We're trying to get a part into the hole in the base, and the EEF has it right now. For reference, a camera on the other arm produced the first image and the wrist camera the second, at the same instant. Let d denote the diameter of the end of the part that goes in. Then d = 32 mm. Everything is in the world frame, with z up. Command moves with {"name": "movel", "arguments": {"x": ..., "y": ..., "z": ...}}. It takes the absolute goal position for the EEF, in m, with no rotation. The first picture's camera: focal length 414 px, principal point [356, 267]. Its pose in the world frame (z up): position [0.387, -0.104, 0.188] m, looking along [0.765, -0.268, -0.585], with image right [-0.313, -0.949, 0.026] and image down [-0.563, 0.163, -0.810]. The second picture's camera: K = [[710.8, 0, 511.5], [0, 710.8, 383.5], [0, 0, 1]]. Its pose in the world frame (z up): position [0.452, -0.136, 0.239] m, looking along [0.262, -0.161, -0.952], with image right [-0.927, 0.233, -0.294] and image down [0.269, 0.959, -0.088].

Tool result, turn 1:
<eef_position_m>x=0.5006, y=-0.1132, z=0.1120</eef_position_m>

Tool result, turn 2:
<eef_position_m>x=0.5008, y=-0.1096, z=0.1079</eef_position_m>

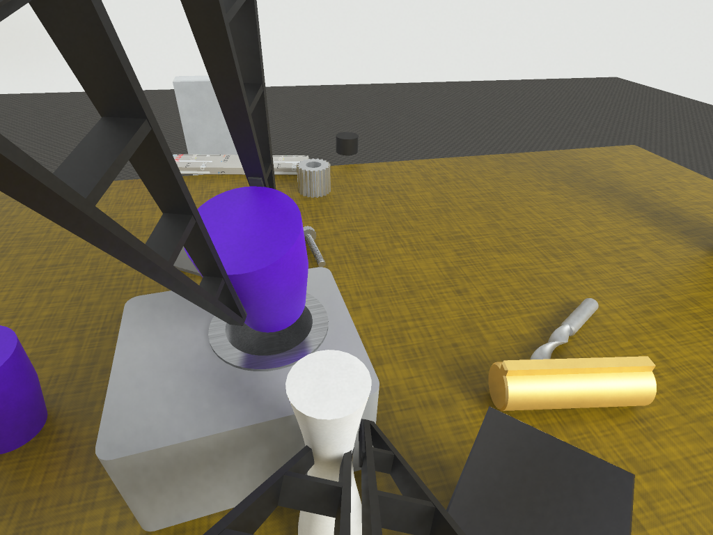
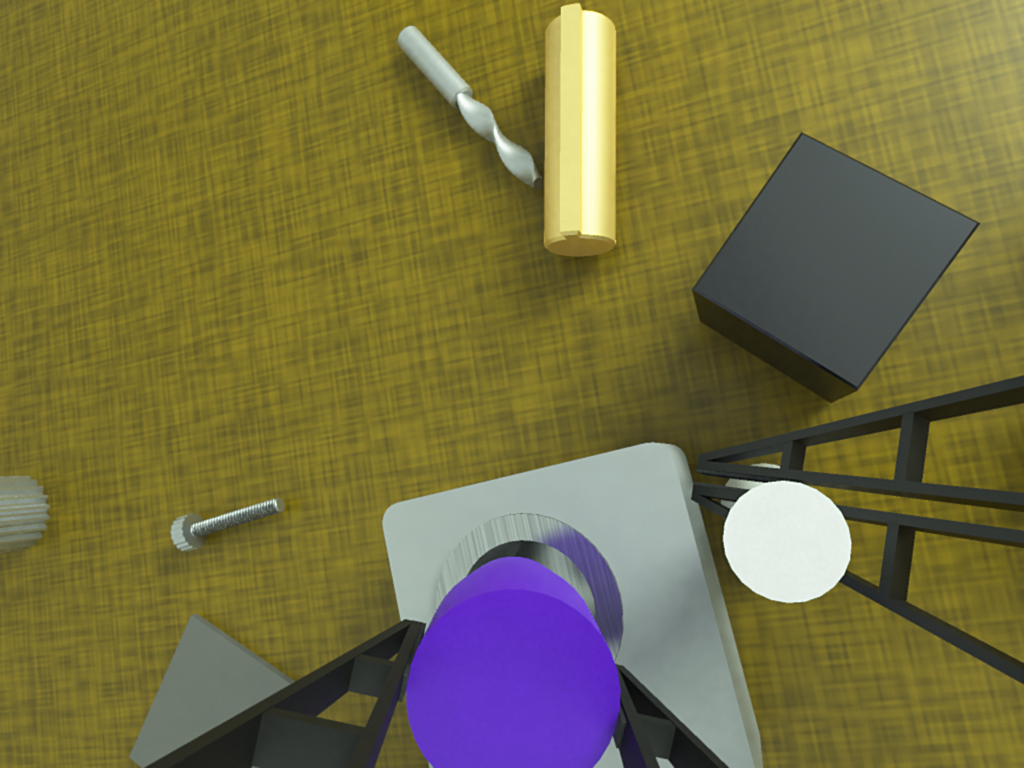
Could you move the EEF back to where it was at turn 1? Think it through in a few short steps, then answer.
Now at x=0.5008, y=-0.1096, z=0.1079
Move by x=-0.0002, y=-0.0036, z=0.0041
x: 0.5008 - 0.0002 = 0.5006
y: -0.1096 - 0.0036 = -0.1132
z: 0.1079 + 0.0041 = 0.1120
So: {"name": "movel", "arguments": {"x": 0.5006, "y": -0.1132, "z": 0.1120}}
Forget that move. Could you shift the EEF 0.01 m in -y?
{"name": "movel", "arguments": {"x": 0.5008, "y": -0.1196, "z": 0.1079}}
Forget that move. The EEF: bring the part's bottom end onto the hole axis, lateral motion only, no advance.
{"name": "movel", "arguments": {"x": 0.5014, "y": -0.1076, "z": 0.1079}}
